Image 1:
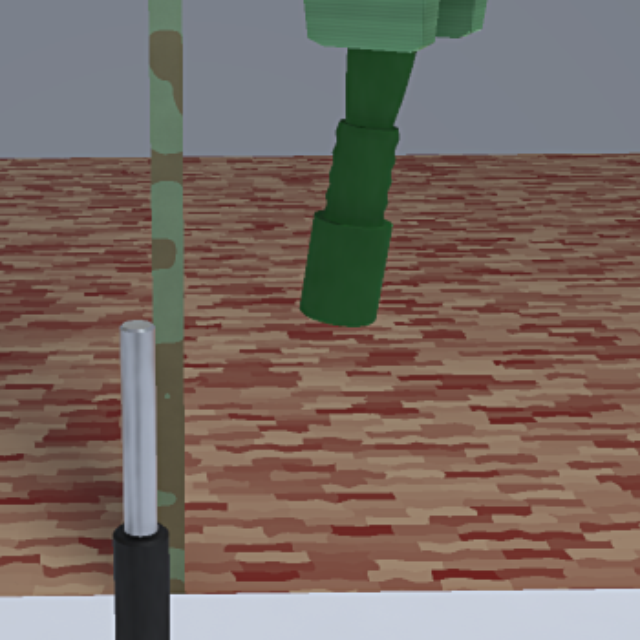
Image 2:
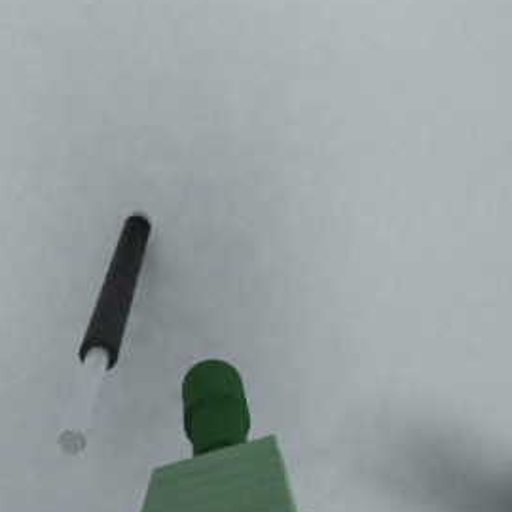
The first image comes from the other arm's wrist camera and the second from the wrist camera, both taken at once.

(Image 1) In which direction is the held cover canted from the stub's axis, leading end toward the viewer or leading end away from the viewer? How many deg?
0°
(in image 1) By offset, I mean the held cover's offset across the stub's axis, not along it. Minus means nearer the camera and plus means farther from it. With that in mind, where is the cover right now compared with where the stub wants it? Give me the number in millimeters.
-13 mm
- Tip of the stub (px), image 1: (137, 324)
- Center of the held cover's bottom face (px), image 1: (337, 315)
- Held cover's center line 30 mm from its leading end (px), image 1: (370, 116)
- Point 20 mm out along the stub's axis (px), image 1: (134, 204)
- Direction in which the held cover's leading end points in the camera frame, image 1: [-0.12, 0.93, 0.36]
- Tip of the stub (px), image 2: (71, 443)
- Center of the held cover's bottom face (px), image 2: (212, 387)
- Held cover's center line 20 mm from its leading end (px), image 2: (219, 437)
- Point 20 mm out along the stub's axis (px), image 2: (52, 506)
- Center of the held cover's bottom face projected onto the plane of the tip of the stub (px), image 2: (212, 371)
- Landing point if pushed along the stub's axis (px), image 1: (335, 352)
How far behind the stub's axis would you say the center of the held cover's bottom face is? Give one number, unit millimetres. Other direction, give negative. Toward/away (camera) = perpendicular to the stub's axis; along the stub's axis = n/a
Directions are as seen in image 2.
-22
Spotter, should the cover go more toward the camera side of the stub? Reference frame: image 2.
No
